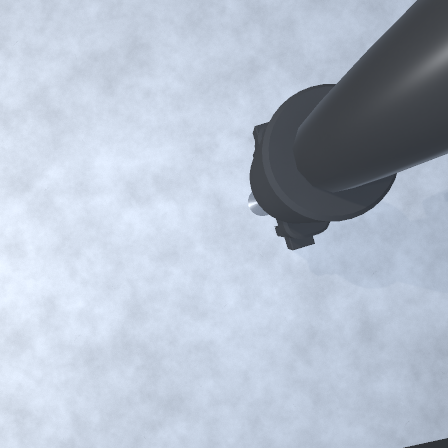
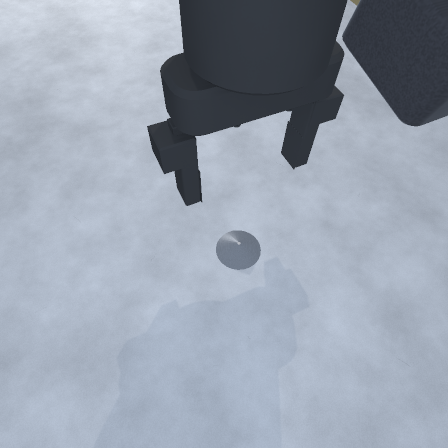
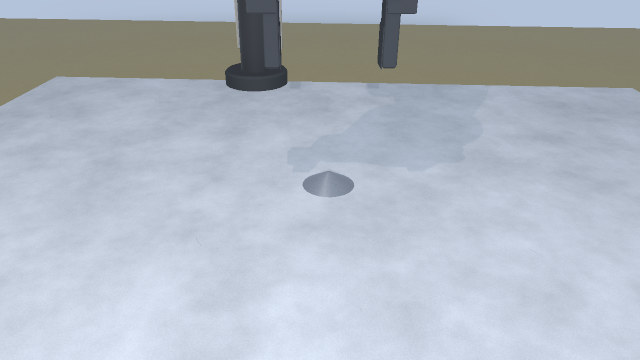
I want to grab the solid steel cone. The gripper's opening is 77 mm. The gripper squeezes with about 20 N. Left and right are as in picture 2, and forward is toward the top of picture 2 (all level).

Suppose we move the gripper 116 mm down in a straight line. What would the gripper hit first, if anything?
The table
